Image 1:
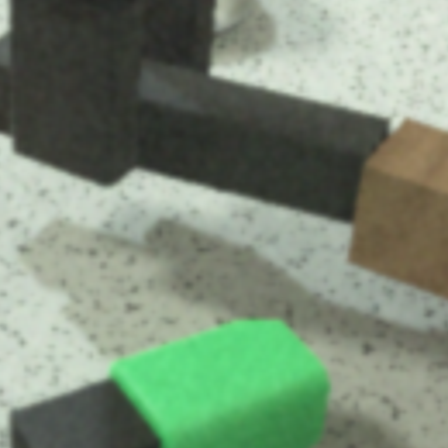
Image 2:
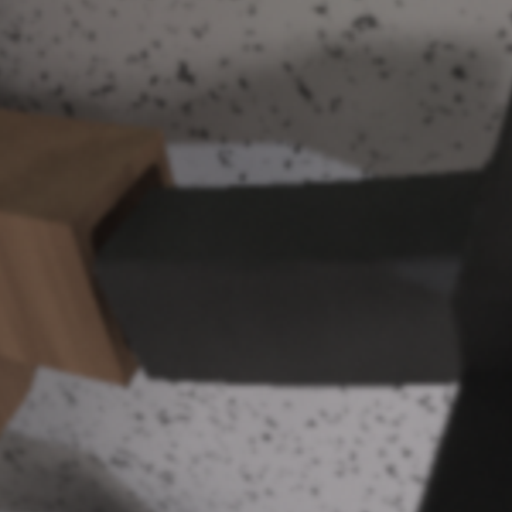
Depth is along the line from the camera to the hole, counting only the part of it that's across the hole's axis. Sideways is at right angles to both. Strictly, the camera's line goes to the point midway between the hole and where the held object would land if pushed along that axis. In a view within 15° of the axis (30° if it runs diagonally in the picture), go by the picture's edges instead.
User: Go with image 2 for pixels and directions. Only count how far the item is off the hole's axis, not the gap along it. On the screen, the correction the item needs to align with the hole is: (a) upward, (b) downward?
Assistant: (a) upward
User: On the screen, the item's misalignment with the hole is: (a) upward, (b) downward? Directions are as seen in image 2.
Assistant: (b) downward
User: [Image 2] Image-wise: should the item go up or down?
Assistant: Up
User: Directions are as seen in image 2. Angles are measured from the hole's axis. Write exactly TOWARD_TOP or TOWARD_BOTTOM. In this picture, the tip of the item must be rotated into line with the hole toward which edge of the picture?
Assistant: TOWARD_TOP
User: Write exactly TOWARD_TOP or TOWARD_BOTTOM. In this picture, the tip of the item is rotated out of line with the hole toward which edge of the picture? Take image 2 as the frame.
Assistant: TOWARD_BOTTOM
